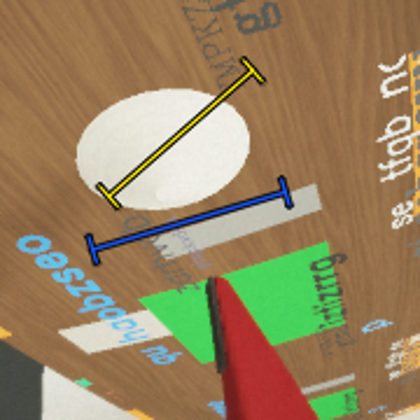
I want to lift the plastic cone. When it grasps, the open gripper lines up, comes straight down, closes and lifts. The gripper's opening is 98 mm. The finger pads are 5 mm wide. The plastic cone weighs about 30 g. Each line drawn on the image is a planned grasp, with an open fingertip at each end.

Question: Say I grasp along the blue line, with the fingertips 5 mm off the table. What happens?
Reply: The fingers miss it, and close on air.
